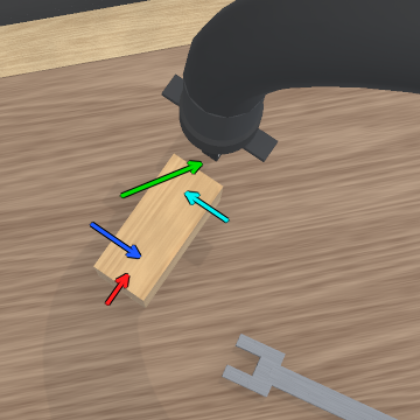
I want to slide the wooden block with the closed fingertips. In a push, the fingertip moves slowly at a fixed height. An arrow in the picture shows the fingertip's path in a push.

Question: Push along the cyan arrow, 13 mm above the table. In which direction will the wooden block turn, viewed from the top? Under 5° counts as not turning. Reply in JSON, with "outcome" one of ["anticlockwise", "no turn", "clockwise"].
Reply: {"outcome": "anticlockwise"}

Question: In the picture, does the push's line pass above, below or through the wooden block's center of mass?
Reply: Above it

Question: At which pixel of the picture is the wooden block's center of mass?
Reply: [159, 232]

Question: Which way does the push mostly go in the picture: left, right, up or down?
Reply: left

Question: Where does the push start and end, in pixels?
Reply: From [226, 220] to [187, 193]
